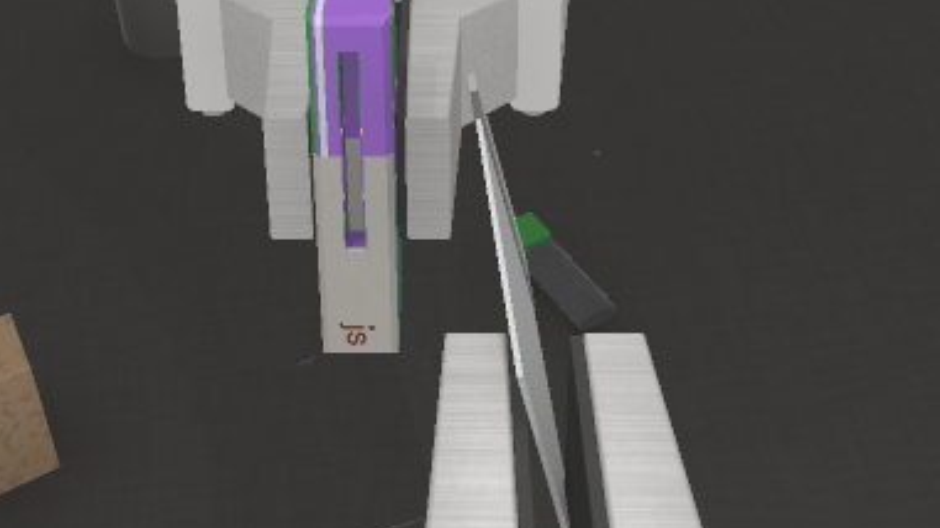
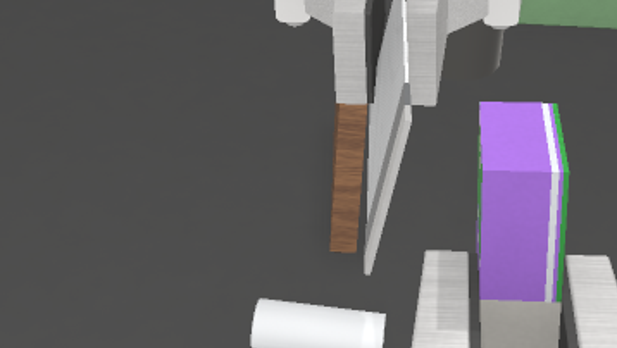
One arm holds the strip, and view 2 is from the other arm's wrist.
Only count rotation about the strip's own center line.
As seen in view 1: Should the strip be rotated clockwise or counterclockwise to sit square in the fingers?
clockwise
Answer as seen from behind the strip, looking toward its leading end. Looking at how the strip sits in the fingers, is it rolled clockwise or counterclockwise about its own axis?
counterclockwise
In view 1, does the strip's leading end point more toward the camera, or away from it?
away
